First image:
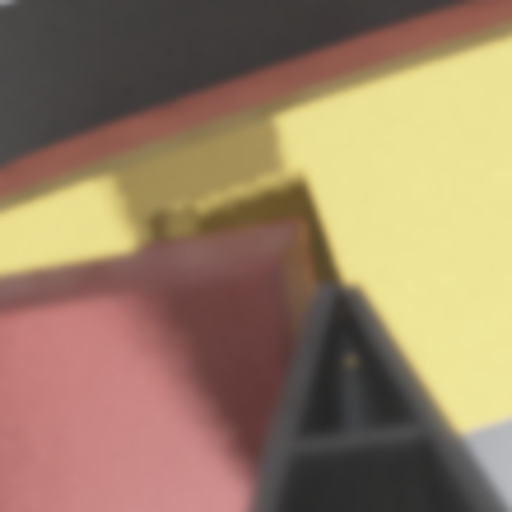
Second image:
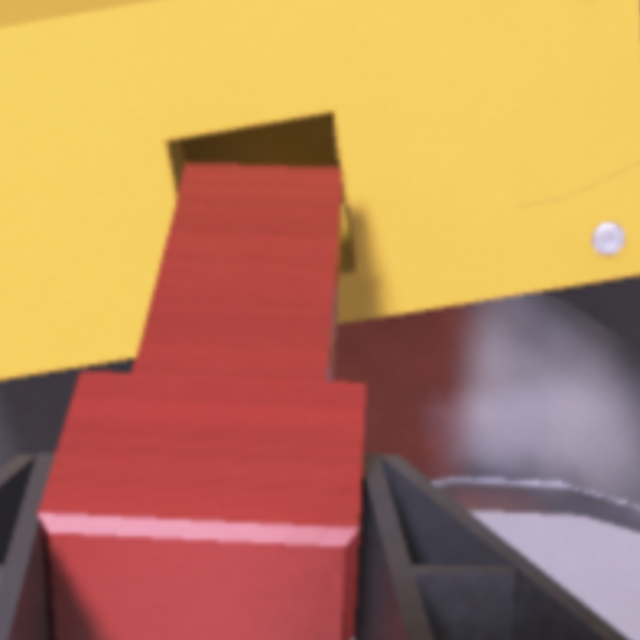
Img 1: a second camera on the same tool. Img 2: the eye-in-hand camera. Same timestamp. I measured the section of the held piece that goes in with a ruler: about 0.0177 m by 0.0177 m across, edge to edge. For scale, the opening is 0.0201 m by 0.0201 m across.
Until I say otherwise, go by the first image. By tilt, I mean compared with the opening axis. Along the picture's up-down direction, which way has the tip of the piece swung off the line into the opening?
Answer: Downward

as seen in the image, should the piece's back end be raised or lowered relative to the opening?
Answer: it should be lowered.

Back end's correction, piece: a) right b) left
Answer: b

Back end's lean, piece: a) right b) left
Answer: a

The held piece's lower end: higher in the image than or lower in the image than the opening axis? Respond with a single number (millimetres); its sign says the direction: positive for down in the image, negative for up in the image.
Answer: 1.2

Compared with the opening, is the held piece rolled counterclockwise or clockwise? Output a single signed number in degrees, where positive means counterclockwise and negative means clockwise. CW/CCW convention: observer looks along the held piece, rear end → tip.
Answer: -10

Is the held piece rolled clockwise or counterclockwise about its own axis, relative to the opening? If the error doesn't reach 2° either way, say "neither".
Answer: Clockwise
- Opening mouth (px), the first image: (251, 271)
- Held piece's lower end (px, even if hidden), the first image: (237, 306)
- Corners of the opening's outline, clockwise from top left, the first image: (145, 218), (302, 164), (359, 323), (203, 374)
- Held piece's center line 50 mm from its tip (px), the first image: (181, 388)
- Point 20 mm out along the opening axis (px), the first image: (221, 310)
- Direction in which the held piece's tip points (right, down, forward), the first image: [-0.07, -0.21, 0.98]
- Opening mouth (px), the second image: (263, 208)
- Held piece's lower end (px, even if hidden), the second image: (263, 234)
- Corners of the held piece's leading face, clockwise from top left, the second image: (196, 168), (333, 173), (329, 298), (197, 293)
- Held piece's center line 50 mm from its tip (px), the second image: (227, 462)
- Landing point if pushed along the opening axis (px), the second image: (261, 198)
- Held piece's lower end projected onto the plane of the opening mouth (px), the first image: (255, 281)
